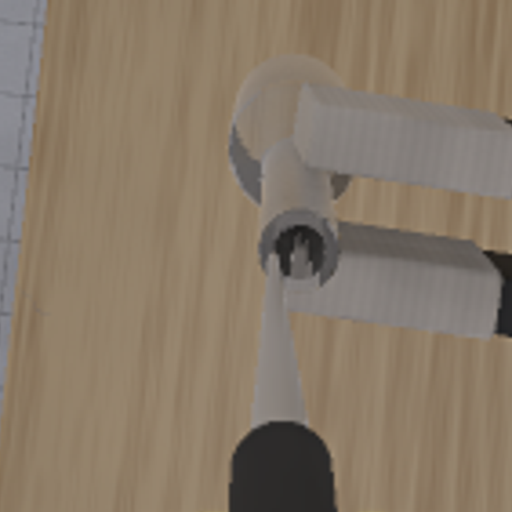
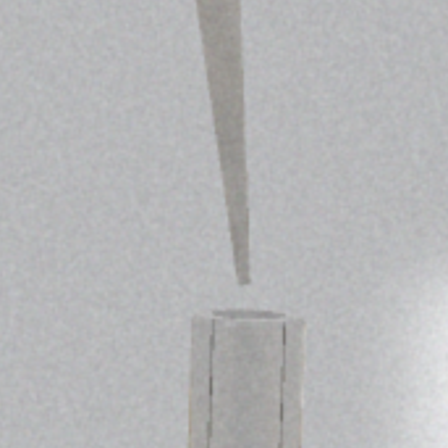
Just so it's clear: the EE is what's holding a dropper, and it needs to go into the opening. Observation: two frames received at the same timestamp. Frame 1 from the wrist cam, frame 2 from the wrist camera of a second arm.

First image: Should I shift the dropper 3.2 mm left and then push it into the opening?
No. That move goes the wrong way. Tilt the dropper's tail end 7° closer to the camera, pivoting on its tip. Move the dropper 3.2 mm right. Then slide it straight in.
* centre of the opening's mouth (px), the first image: (299, 251)
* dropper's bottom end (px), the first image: (273, 256)
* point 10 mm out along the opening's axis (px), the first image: (300, 276)
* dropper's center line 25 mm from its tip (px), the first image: (276, 357)
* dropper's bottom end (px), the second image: (244, 284)
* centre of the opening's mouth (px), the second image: (249, 314)
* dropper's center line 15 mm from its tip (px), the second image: (228, 116)
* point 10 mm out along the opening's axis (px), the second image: (252, 199)
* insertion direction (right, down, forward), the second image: [-0.03, 1.00, 0.08]
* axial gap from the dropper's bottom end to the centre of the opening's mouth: 2.3 mm
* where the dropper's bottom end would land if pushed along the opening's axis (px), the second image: (243, 309)
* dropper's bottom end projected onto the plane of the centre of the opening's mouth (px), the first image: (273, 251)

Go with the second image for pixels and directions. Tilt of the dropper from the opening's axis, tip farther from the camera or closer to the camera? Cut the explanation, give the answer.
farther
